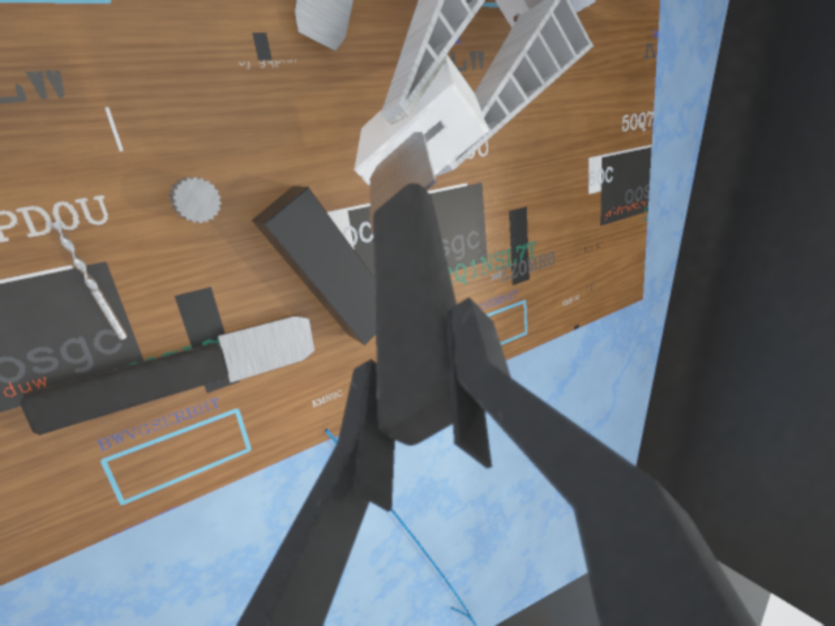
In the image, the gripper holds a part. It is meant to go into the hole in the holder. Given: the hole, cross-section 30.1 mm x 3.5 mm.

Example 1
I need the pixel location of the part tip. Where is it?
(395, 149)

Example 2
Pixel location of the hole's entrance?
(414, 148)

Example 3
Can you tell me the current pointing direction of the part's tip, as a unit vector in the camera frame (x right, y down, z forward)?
[-0.08, -0.66, 0.75]

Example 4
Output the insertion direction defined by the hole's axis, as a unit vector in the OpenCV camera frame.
[-0.03, -0.67, 0.74]

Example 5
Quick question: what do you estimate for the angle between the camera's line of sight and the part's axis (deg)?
21°

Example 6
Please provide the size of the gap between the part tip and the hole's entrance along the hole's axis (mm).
5.9 mm

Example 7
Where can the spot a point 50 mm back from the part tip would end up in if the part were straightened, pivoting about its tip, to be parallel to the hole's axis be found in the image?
(393, 207)

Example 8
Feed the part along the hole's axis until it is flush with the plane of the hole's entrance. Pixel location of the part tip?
(395, 144)

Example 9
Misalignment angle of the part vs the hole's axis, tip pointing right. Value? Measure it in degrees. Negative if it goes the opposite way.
-3

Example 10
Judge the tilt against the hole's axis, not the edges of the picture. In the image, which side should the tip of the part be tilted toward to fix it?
Right

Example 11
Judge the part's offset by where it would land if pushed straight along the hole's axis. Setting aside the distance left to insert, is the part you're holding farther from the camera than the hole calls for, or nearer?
Nearer

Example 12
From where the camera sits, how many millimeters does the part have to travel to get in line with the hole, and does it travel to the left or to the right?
7.8 mm, to the right

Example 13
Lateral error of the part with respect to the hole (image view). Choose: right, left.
Left

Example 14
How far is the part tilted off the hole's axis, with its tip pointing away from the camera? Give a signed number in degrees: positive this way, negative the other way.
0
